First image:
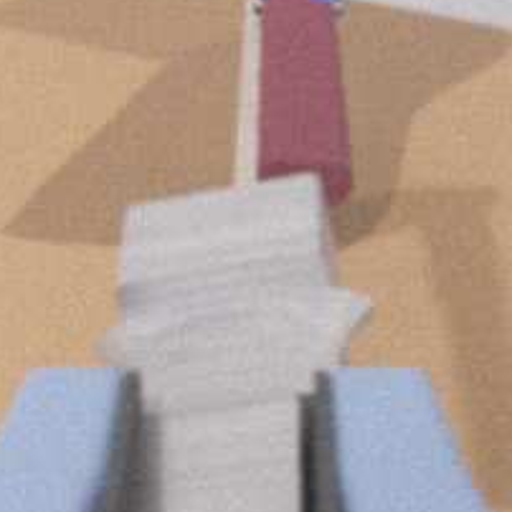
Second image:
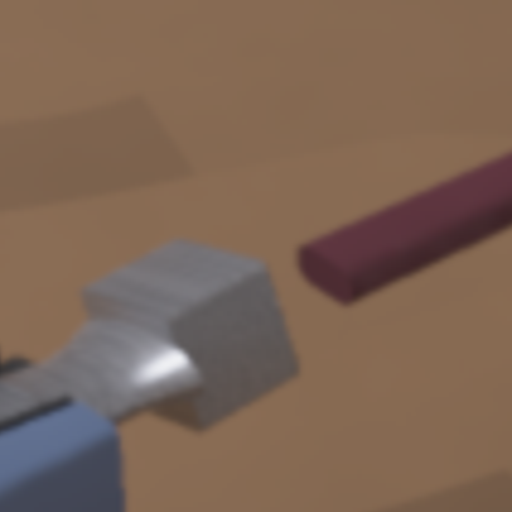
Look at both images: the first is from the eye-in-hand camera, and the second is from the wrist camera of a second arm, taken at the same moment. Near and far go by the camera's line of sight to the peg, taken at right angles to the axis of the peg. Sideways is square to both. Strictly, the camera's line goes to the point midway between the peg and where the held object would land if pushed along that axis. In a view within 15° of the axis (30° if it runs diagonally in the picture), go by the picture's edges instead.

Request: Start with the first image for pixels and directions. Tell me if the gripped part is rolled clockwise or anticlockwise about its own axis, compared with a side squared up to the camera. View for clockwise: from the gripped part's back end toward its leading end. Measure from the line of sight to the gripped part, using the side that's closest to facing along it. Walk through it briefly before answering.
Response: Across its leading end, its midline runs from (143, 261) to (331, 229)
Square to the camera, that would run from (139, 241) to (332, 250)
So it's rolled about 15° anticlockwise
Answer: anticlockwise

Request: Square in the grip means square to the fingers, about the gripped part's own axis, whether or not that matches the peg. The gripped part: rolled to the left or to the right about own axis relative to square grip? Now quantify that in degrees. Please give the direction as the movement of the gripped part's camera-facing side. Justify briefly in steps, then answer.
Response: Across its leading end, its midline runs from (143, 261) to (331, 229)
Square in the fingers, that would run from (140, 245) to (333, 246)
So it's rolled about 12° to the left
Answer: left, 12°

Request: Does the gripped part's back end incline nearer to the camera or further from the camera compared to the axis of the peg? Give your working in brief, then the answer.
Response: If it were straight, the gripped part would be seen about 30° from end-on
It's seen about 36° from end-on
Its back end leans 36 - 30 = 6° further from the camera, so its leading end points nearer to the camera
Answer: further

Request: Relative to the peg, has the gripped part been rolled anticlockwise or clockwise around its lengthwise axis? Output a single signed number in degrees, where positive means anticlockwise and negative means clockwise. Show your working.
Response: Across its leading end, its midline runs from (143, 261) to (331, 229)
Matched to the peg, that would run from (139, 239) to (332, 252)
So it's rolled about 16° anticlockwise
Answer: 16

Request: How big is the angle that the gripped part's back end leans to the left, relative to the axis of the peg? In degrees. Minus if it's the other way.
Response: 0

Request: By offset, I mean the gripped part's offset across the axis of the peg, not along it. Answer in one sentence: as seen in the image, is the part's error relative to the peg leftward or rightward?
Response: Its error is leftward.

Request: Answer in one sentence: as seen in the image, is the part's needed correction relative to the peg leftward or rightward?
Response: Its needed correction is rightward.

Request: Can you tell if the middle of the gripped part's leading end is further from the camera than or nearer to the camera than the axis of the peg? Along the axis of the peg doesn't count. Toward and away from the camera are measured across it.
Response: further

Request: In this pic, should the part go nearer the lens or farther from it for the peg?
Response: Nearer
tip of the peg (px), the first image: (305, 183)
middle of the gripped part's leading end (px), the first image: (236, 245)
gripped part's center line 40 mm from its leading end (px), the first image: (226, 496)
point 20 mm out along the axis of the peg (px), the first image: (308, 269)
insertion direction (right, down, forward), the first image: [0.00, -0.55, 0.83]
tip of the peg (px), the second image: (323, 275)
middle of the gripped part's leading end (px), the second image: (238, 304)
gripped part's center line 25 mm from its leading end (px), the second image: (75, 395)
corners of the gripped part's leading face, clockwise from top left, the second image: (175, 236), (266, 260), (304, 376), (211, 344)
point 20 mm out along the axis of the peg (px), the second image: (195, 334)
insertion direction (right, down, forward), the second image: [0.75, -0.26, 0.61]
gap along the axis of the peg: 8.3 mm
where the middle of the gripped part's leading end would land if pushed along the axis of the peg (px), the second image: (289, 281)
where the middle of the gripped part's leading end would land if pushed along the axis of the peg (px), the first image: (238, 211)
